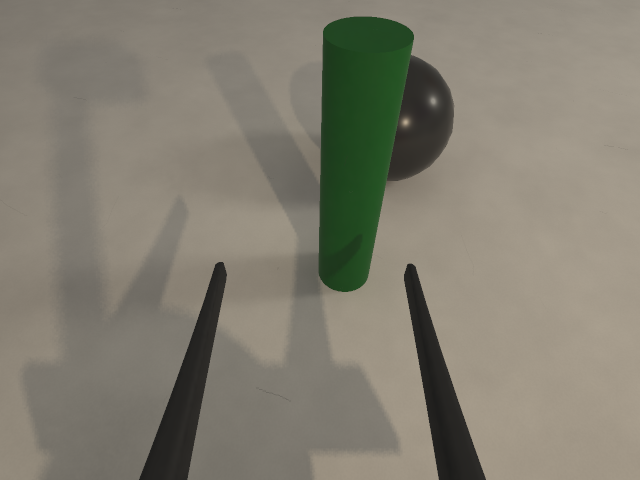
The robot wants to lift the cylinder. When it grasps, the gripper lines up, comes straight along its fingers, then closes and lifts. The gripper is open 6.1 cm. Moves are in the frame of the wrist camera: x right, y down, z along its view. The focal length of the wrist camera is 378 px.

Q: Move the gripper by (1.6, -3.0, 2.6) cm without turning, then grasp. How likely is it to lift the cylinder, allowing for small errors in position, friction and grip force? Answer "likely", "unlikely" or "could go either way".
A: could go either way

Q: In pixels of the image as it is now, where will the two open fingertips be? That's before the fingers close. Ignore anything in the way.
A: (281, 189) and (431, 191)

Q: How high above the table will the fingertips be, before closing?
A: 5.9 cm
